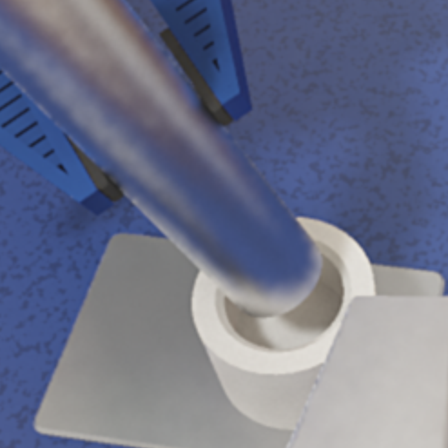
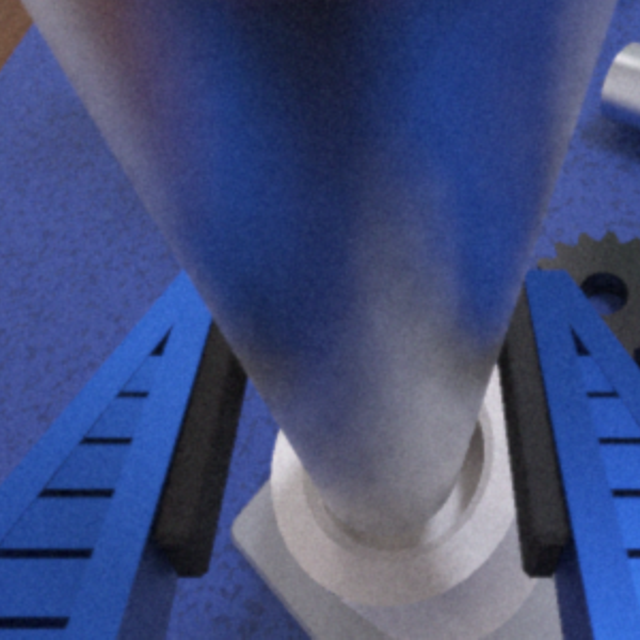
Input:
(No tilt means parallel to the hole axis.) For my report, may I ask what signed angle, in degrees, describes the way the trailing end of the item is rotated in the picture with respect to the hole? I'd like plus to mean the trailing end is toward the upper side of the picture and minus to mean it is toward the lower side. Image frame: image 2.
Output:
-9°

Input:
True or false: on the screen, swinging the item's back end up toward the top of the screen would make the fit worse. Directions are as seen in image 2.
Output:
False

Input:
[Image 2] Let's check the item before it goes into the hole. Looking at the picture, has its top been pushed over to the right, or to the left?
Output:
Right

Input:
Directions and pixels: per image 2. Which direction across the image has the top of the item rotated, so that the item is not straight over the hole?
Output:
Right

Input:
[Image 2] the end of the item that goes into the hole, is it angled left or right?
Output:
left

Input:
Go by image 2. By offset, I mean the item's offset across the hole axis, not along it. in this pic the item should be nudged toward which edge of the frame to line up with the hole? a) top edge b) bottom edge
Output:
a
